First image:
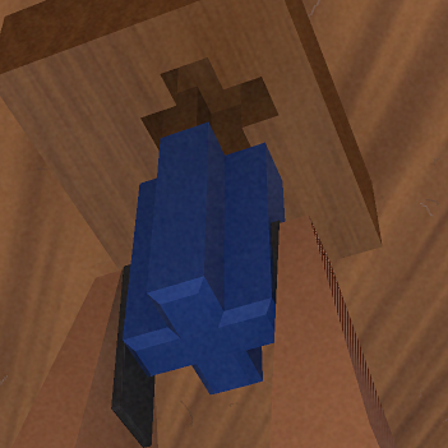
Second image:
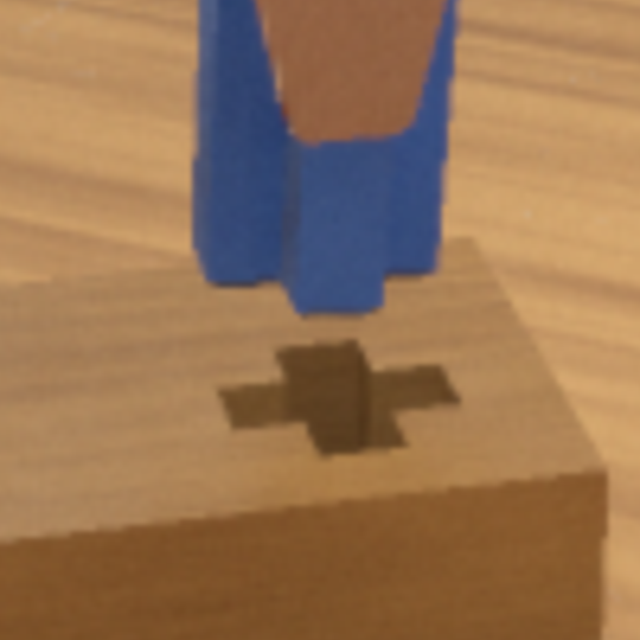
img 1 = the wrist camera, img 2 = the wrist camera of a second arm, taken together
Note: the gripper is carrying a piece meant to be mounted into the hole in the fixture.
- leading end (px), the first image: [211, 177]
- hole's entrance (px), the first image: [209, 116]
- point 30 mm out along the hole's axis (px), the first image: [208, 257]
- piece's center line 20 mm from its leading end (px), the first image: [208, 270]
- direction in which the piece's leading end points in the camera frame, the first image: [0.01, -0.69, 0.72]
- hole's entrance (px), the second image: [338, 396]
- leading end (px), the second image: [313, 270]
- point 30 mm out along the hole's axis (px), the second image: [335, 63]
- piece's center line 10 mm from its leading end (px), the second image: [319, 158]
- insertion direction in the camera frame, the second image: [0.01, 0.88, 0.48]
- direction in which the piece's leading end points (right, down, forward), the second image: [-0.05, 0.88, 0.48]
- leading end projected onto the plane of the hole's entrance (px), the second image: [314, 396]
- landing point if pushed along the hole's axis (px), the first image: [211, 127]

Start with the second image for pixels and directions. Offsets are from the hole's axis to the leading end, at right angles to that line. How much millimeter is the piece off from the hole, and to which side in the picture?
2.0 mm to the left

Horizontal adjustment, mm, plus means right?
2.0 mm

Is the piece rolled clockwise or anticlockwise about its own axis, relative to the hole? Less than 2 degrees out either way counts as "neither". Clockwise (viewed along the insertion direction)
neither

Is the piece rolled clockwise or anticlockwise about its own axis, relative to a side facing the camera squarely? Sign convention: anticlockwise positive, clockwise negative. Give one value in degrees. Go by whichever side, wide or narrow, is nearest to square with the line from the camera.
13

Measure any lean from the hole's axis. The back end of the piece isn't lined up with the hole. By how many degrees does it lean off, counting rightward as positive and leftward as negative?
+4°

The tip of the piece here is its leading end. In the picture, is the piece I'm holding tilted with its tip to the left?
Yes
